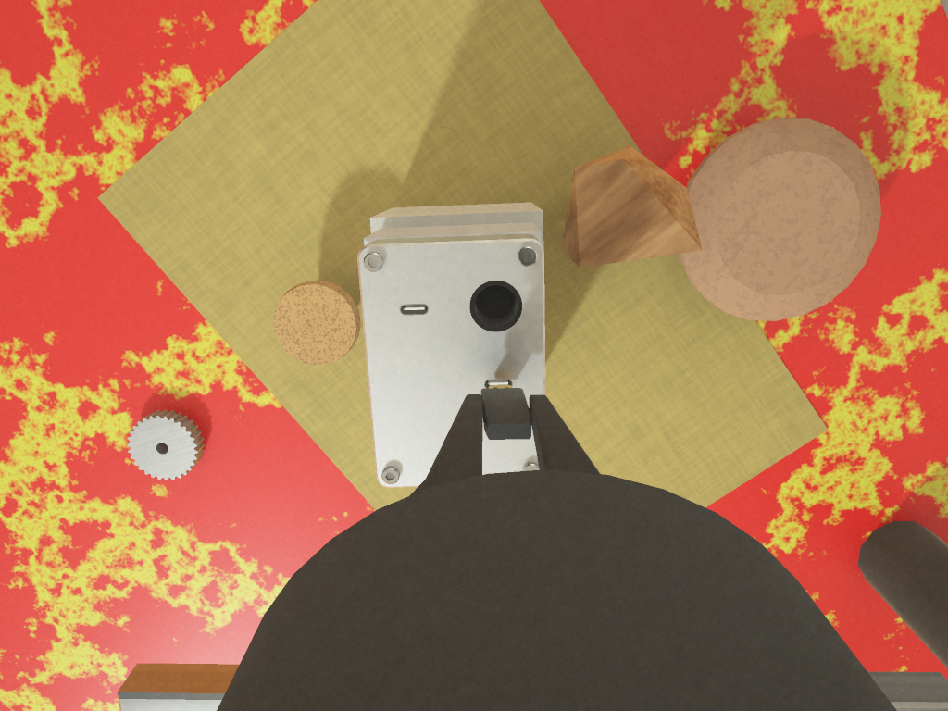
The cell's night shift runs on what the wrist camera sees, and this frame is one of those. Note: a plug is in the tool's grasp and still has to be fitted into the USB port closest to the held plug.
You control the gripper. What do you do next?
Swing the plug's back end 2° to the left, pivoting on its tip. Turn it 2° anticlockwise, as seen from its back end. Move the plug 0.6 mm to the left and 0.6 mm nearer to the camera. Then push it straight in.
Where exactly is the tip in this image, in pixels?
x=500, y=388
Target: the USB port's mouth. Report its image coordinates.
x=498, y=384
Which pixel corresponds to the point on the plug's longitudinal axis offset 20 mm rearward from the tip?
x=504, y=409
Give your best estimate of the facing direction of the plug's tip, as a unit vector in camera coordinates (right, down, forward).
[-0.03, -0.27, 0.96]
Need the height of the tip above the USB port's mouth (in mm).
2.3
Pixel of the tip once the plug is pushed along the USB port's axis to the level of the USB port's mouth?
x=500, y=386
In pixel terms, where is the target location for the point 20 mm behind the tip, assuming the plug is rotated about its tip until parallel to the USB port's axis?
x=502, y=409
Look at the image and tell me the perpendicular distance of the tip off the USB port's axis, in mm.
0.9
